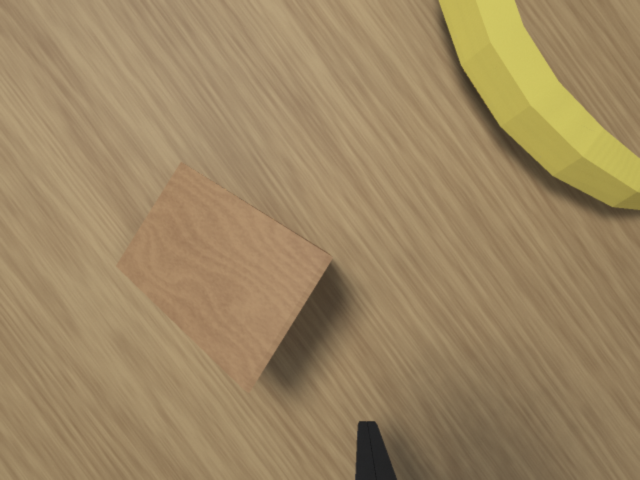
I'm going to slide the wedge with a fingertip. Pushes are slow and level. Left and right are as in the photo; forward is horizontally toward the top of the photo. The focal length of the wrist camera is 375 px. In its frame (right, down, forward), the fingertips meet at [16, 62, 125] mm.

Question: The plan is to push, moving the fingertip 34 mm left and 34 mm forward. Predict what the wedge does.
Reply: It slides along with almost no turn.
